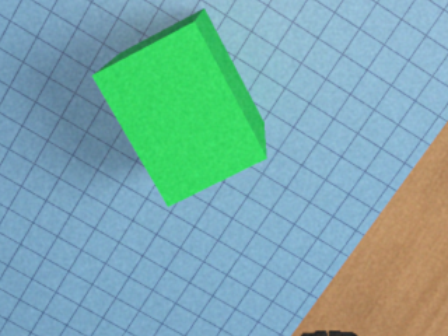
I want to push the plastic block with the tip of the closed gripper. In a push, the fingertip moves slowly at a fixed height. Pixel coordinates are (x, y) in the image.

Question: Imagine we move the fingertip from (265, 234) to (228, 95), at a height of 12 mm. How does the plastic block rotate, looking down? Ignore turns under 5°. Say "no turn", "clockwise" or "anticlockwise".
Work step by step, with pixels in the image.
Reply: In the image, it goes mostly up.
The center of mass is at (187, 101). Projected to the push's height, it's at (190, 93).
The push's line passes right of the center of mass.
Pushing up, right of the center of mass, turns it counterclockwise.
Answer: anticlockwise
